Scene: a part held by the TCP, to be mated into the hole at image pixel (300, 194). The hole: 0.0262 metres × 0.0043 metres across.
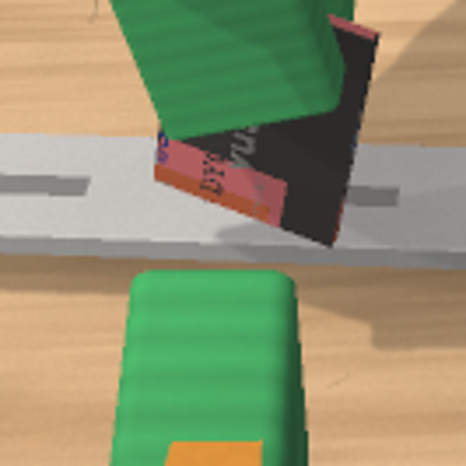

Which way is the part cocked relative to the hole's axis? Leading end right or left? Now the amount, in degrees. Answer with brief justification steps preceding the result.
Leading end at (244, 210)
10 mm back along its center line: (254, 149)
If it were straight, that would be at (239, 145)
The difference has a component of 14.8 px right
At about 8.35 px/mm, that's 14.8 / 8.35 = 1.8 mm
Its top leans asin(1.8 / 10) = 10° that way, so its leading end points left
Answer: 10° left

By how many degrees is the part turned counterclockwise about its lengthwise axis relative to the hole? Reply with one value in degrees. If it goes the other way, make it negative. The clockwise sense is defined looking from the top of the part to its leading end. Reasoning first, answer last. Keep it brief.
Across its leading end, its midline runs from (156, 176) to (334, 244)
Matched to the hole, that would run from (148, 192) to (340, 227)
So it's rolled about 16° clockwise
Answer: -16

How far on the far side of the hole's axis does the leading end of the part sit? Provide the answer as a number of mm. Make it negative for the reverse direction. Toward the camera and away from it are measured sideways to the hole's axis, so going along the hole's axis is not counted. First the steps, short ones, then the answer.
Leading end at (244, 210), hole at (300, 194)
Gap along the axis ≈ 9.9 mm
Pushed straight in, it lands at (250, 270)
Its miss has a component of 73.1 px toward the camera
Scale that way ≈ 4.82 px/mm
Offset = 73.1 / 4.82 = 15.2 mm
Answer: -15.2

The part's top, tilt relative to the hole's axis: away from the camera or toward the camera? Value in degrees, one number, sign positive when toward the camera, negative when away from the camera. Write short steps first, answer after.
If it were straight, the part would be seen about 52° from end-on
It's seen about 48° from end-on
Its top leans 52 - 48 = 4° toward the camera, so its leading end points away from the camera
Answer: 4

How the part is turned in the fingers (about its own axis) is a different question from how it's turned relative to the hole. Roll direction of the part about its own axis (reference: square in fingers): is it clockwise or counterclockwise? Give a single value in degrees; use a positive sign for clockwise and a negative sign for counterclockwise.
15

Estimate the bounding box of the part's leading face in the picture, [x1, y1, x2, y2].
[153, 171, 337, 249]

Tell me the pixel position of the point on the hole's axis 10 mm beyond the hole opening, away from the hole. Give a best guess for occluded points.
(297, 133)

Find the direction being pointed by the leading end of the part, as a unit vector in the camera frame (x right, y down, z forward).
[-0.18, 0.69, 0.70]

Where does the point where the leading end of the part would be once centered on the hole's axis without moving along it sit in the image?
(297, 134)
